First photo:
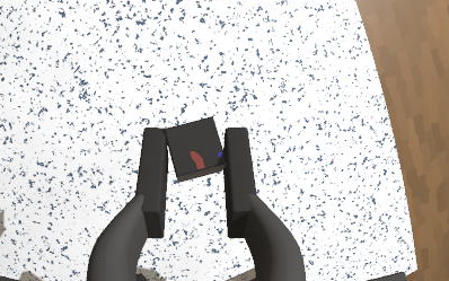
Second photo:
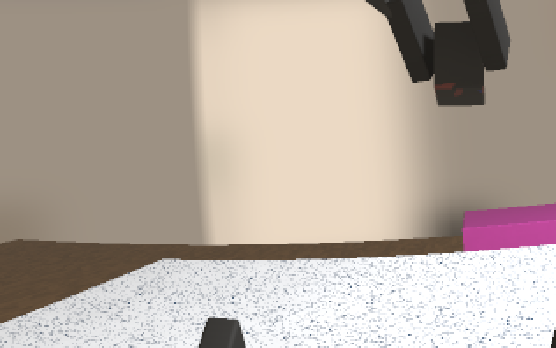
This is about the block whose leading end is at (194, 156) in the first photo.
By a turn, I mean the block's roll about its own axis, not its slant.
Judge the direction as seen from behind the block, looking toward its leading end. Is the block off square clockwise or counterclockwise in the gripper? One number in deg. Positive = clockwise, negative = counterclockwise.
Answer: -15.2
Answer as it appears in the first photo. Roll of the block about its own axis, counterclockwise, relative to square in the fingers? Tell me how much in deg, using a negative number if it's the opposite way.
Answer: 15.2
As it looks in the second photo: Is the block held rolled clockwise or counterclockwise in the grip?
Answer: clockwise
